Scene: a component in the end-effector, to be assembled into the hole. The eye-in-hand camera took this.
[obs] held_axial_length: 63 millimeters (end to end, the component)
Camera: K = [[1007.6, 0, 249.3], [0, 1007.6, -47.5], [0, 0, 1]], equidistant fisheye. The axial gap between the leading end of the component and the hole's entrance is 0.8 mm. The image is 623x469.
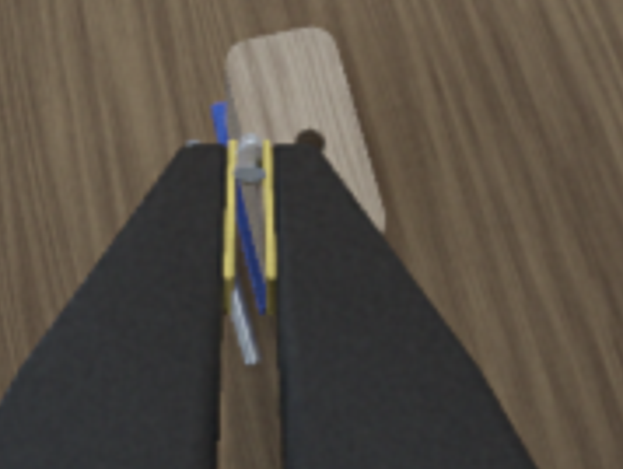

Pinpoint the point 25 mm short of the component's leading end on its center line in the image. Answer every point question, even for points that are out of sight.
(249, 153)
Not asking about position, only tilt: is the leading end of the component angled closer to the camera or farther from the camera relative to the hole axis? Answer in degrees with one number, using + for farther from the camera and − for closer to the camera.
20
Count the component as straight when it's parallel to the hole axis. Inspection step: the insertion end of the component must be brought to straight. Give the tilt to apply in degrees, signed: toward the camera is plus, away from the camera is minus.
20°
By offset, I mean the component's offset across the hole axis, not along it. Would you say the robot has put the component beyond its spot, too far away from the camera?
No
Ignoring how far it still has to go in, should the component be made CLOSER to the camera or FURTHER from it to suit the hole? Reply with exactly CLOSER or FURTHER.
FURTHER
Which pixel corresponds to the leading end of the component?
(249, 144)
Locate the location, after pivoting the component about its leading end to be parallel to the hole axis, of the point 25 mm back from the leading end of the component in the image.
(252, 103)
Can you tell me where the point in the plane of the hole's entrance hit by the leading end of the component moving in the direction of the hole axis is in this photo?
(249, 145)
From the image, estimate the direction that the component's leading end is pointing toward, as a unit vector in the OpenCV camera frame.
[0.00, 0.13, 0.99]
